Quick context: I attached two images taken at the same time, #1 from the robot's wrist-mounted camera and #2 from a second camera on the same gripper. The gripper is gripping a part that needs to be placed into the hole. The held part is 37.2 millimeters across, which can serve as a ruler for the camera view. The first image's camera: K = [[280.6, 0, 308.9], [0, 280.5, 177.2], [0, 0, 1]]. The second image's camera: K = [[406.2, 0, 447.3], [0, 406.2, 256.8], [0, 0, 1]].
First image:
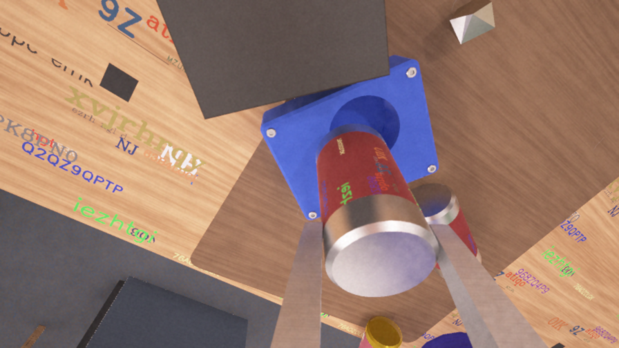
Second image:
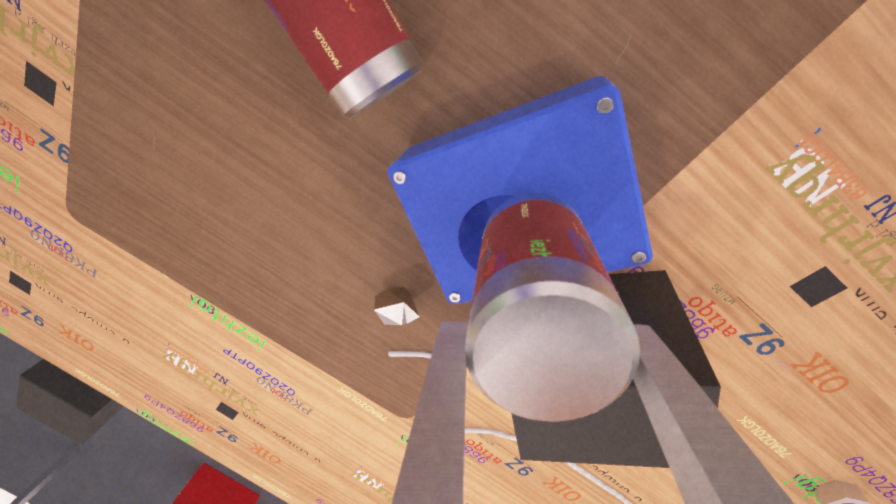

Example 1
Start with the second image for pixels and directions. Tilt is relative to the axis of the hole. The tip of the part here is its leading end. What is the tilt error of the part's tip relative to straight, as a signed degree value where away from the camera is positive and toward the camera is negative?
+7°
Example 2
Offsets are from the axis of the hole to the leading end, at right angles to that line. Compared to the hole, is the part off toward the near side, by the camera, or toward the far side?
Toward the near side, 8.1 mm.
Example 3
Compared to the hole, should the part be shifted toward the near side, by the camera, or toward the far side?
Toward the far side, 8.1 mm.
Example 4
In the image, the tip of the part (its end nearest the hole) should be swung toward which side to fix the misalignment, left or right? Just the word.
right
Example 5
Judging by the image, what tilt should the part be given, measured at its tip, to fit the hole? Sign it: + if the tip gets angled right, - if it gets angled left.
4°
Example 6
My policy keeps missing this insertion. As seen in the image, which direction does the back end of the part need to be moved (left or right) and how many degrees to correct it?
Left, 4 degrees
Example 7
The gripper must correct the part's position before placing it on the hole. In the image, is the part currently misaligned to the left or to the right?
To the right
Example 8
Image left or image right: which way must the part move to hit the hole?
Image left
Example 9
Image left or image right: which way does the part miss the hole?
Image right
